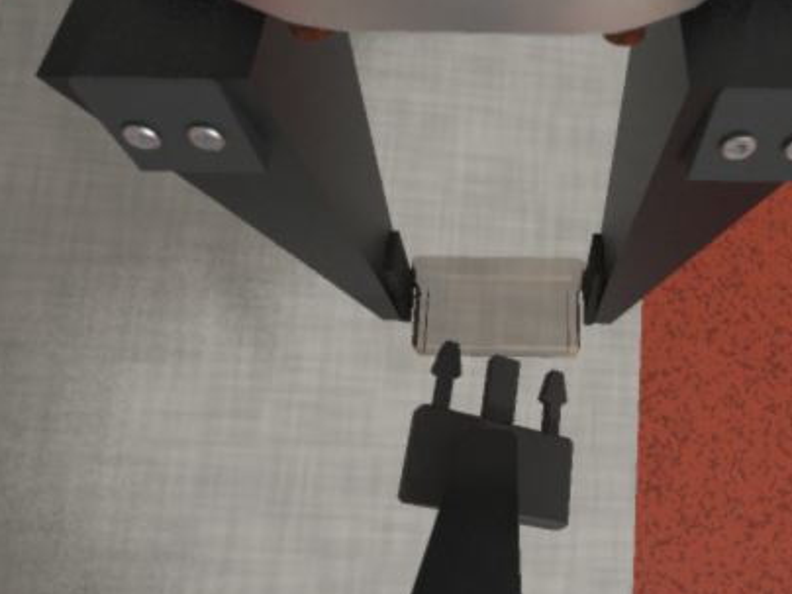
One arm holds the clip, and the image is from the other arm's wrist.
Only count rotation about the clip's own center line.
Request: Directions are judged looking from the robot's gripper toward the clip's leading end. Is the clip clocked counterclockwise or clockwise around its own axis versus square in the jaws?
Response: clockwise
